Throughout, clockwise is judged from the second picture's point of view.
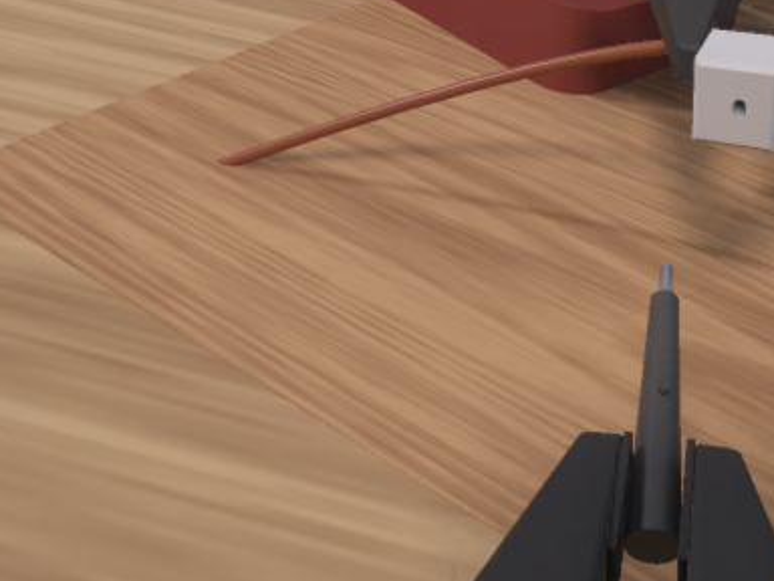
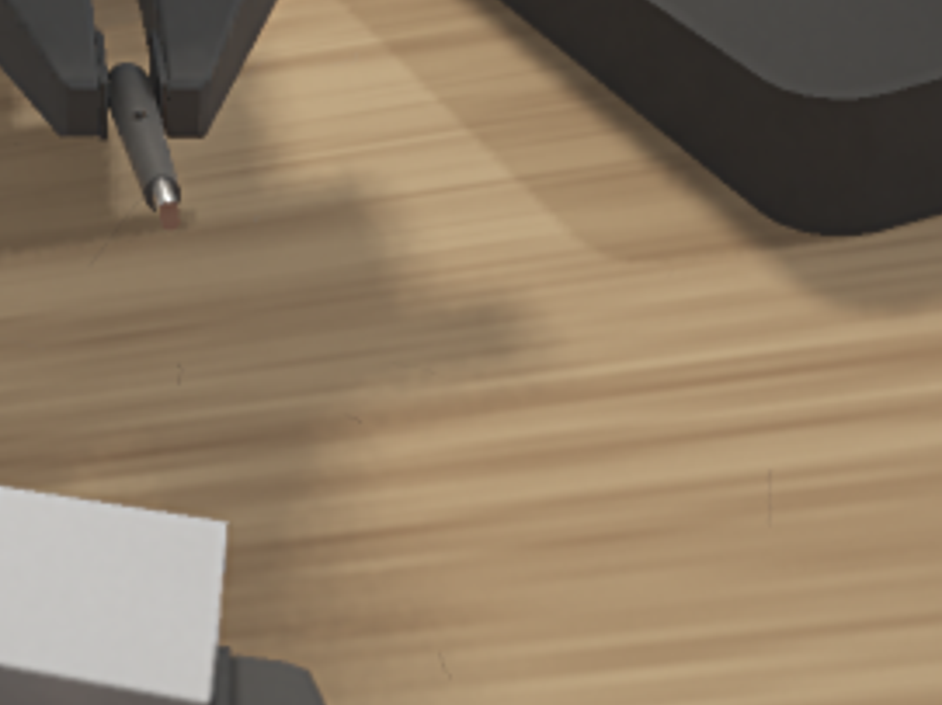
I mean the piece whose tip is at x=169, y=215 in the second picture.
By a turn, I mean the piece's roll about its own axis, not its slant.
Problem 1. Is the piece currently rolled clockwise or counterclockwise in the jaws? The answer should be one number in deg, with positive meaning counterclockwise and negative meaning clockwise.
+9
